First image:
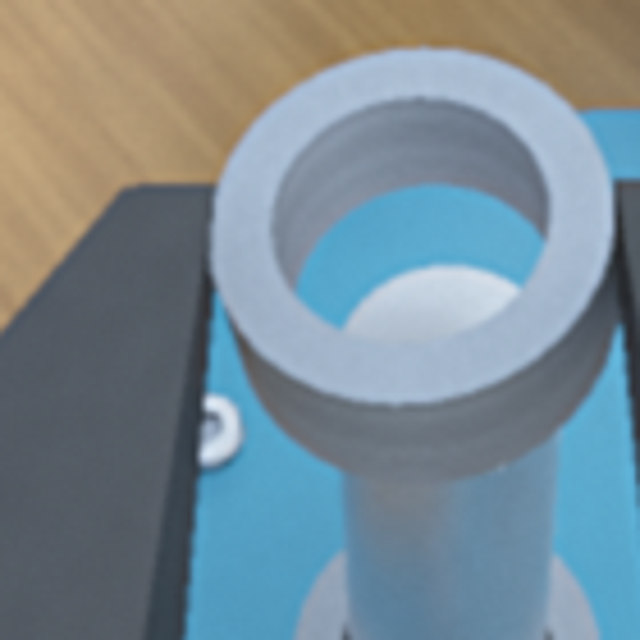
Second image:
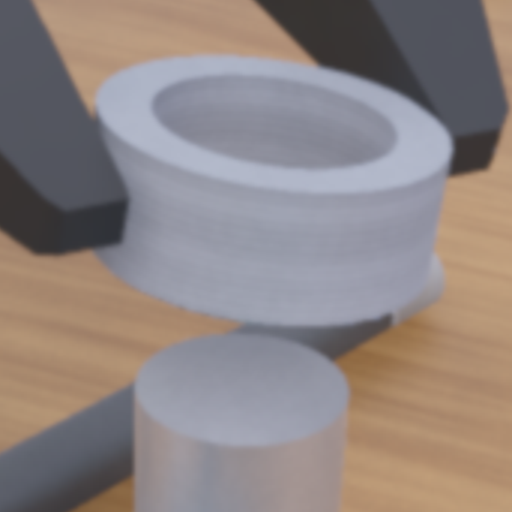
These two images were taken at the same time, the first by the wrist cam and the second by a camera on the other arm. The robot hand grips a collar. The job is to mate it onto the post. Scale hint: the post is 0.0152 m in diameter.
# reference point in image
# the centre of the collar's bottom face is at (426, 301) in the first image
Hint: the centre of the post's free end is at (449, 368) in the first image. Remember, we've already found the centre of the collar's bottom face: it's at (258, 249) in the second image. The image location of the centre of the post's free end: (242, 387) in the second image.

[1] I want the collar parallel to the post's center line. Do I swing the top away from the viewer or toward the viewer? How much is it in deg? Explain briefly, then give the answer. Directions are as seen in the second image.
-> If it were straight, the collar would be seen about 62° from end-on
It's seen about 66° from end-on
Its top leans 66 - 62 = 4° away from the viewer, so its lower end points toward the viewer
Answer: 4 degrees toward
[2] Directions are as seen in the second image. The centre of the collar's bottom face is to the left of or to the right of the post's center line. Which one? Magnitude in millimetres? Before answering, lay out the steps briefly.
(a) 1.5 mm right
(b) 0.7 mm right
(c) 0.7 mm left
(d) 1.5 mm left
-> Lower end at (258, 249), post at (242, 387)
Gap along the axis ≈ 10.0 mm
Pushed straight on, it lands at (252, 373)
Its miss has a component of 9.5 px to the right
Scale that way ≈ 14.03 px/mm
Offset = 9.5 / 14.03 = 0.7 mm
Answer: b
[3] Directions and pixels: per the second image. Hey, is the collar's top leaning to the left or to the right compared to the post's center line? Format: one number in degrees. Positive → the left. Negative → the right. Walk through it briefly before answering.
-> Lower end at (258, 249)
10 mm back along its center line: (276, 113)
If it were straight, that would be at (264, 116)
The difference has a component of 12.0 px to the right
At about 14.97 px/mm, that's 12.0 / 14.97 = 0.8 mm
Its top leans asin(0.8 / 10) = 5° that way, so its lower end points to the left
Answer: -5
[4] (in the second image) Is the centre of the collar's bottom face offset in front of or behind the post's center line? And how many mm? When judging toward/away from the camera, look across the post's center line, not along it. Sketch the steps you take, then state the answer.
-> The second image: lower end at (258, 249), post at (242, 387)
The first image: lower end at (426, 301), post at (449, 368)
Let g be the gap along the axis, d the offset away from the second image's camera, and s the offset to the right in the second image
s ≈ 0.7 mm
In the second image it looks 9.5 mm out along the axis: 0.85 g + 0.52 d = 9.5
In the first image it looks 3.9 mm out along the axis: 0.51 g - 0.76 d + 0.4 s = 3.9
Solving: g = 10.0 mm, d = 1.9 mm
Answer: 1.9 mm behind
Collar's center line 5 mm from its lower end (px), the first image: (418, 256)
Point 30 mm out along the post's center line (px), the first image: (452, 83)
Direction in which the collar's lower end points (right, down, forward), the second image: [-0.16, 0.87, 0.48]
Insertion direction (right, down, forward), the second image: [-0.08, 0.84, 0.54]
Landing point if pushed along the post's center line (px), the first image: (427, 387)
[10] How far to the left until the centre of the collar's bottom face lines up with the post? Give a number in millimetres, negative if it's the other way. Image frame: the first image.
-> -1.5
